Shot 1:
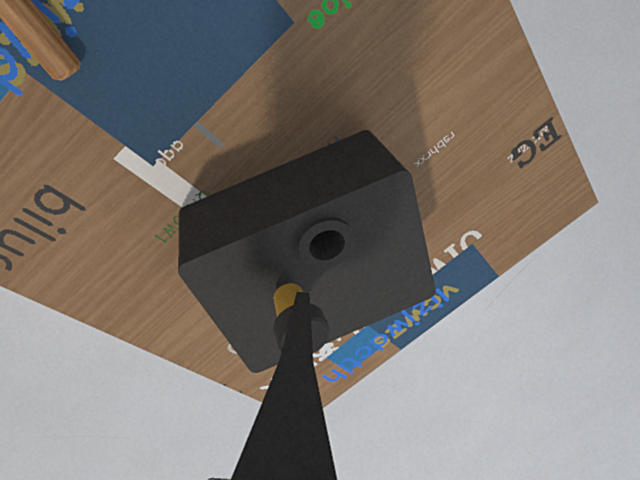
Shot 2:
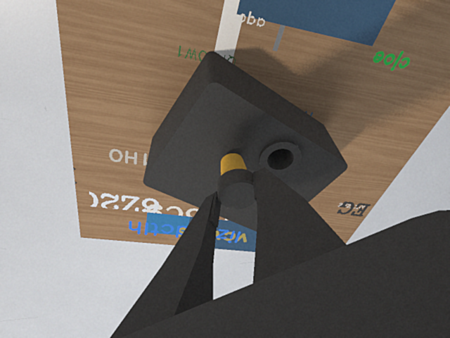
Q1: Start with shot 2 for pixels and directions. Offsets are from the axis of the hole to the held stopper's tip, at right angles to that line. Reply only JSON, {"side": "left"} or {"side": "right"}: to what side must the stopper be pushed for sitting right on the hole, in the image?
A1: {"side": "right"}
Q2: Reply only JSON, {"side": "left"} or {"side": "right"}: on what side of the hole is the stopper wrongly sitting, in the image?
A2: {"side": "left"}
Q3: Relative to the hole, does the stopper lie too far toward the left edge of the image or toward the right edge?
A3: It lies too far toward the left edge.
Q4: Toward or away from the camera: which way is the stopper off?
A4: Toward the camera
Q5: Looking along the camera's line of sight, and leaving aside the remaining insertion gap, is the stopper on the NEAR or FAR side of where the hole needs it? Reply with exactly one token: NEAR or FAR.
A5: NEAR
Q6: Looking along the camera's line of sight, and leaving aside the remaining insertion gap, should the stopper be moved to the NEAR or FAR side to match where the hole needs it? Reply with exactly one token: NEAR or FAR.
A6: FAR
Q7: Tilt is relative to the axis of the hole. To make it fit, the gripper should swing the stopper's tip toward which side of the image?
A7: Right
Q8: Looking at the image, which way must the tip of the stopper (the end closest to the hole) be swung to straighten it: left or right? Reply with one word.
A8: right
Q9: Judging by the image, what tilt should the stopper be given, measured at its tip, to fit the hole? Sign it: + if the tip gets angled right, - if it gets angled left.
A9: 3°
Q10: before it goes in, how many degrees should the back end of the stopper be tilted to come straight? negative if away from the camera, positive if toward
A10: +2°
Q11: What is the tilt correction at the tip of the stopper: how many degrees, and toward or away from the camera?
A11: 2° away from the camera
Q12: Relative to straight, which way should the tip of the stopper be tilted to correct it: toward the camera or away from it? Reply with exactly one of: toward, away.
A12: away
